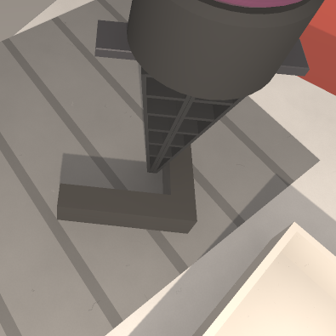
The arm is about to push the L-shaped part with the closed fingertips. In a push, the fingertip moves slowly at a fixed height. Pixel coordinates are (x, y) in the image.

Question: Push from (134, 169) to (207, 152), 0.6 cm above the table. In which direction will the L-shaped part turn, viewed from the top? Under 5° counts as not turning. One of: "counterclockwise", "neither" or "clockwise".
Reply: clockwise

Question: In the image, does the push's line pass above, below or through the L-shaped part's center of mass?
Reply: Above it

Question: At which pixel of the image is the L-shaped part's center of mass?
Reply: (145, 191)

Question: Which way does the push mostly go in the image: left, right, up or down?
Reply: right
